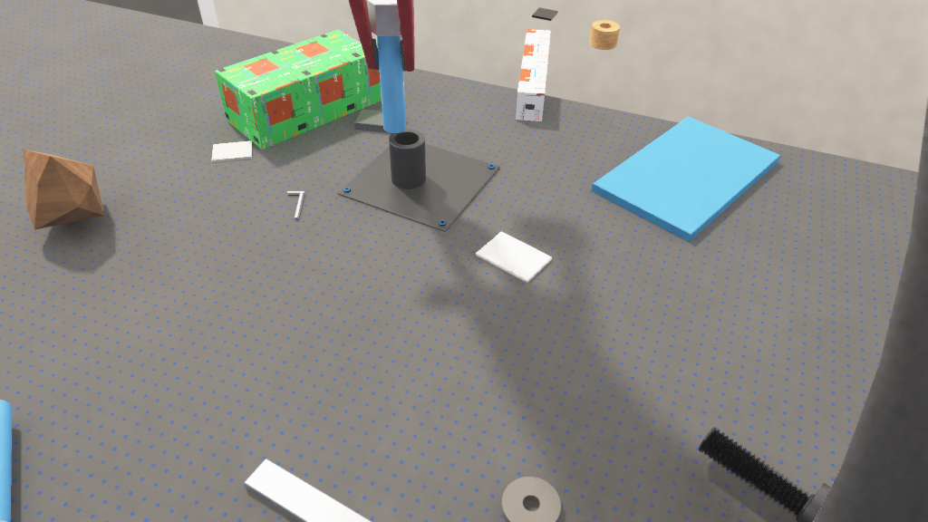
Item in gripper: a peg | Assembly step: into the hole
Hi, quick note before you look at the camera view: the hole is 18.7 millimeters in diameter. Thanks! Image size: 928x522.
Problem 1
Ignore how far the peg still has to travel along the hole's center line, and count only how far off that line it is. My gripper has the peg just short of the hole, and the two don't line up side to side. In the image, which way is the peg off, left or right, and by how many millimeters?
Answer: Left, 9 mm
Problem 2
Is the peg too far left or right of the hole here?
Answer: left
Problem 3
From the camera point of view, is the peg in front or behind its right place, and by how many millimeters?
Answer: Behind, 6 mm
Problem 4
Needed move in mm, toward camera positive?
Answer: 6 mm
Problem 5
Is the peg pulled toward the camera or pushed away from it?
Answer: pushed
